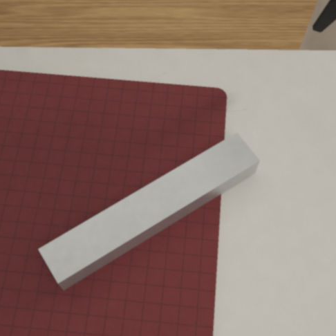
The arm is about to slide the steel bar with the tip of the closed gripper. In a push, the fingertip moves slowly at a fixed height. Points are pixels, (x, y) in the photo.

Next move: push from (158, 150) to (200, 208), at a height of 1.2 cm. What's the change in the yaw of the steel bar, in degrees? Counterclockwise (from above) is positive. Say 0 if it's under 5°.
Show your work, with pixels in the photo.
In the photo, it goes mostly down.
The center of mass is at (153, 208).
The push's line passes right of the center of mass.
Pushing down, right of the center of mass, turns it clockwise.
Answer: -24
